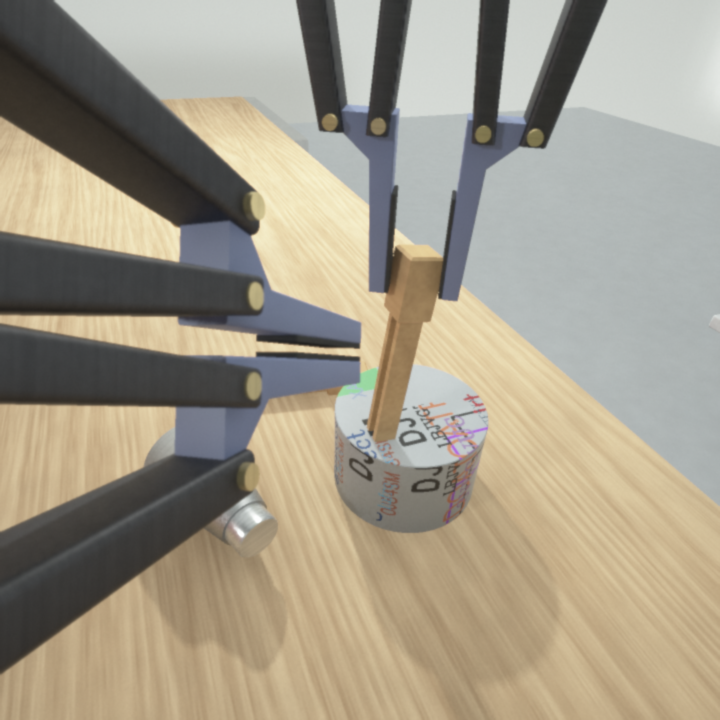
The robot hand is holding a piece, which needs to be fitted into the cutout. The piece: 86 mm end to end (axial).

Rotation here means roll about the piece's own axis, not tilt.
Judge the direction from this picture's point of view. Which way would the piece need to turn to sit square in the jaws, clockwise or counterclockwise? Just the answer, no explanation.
Clockwise

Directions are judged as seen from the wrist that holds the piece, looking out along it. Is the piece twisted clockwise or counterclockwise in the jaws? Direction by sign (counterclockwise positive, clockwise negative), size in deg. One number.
30

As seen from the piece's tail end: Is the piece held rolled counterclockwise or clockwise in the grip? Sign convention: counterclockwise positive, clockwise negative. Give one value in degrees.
30

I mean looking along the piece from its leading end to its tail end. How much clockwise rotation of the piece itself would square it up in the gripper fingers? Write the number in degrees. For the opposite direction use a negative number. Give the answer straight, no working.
-30
